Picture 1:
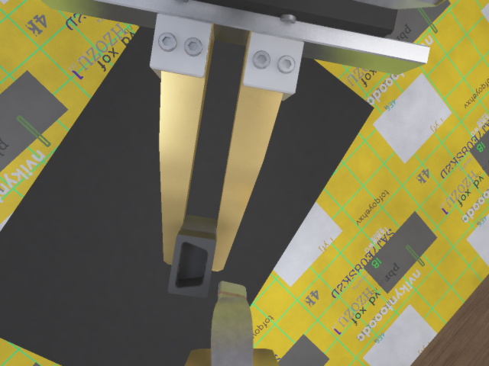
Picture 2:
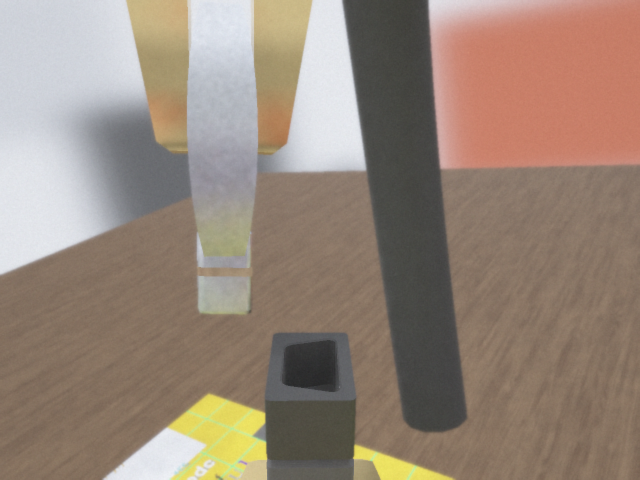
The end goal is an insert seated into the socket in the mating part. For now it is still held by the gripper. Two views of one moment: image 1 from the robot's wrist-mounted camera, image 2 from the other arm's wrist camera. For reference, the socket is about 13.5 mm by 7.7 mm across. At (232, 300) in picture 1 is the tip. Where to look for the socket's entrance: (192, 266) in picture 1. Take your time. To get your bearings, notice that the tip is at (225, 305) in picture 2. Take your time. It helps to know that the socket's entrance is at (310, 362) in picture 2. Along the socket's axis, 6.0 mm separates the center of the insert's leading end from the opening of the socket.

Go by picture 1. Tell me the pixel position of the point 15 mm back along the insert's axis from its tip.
(232, 337)
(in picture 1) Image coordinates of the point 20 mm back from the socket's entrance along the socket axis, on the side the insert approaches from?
(186, 290)
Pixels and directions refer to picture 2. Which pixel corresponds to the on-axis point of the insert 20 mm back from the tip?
(223, 170)
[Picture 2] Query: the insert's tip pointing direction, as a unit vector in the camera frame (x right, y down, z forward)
[0.00, 1.00, 0.09]
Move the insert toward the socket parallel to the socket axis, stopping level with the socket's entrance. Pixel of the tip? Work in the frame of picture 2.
(227, 340)
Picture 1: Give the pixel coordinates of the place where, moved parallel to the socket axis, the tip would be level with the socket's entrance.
(231, 293)
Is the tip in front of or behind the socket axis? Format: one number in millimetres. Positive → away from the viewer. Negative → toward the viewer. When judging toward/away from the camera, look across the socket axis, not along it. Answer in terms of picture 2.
+7
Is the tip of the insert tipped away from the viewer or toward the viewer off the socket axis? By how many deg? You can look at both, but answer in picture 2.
13° toward
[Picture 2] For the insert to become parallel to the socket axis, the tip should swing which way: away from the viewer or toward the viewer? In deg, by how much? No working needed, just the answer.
13° away
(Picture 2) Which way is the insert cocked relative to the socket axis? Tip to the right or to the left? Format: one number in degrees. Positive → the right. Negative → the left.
-1
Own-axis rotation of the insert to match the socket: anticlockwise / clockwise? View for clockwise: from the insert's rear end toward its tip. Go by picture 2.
Clockwise
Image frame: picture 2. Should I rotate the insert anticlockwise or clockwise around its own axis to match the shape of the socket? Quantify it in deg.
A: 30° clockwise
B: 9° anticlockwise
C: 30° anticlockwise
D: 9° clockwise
D
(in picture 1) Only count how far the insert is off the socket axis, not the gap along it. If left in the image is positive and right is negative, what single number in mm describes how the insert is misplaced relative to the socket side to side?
-12 mm
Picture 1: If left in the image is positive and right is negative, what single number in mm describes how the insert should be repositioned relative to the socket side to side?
+12 mm
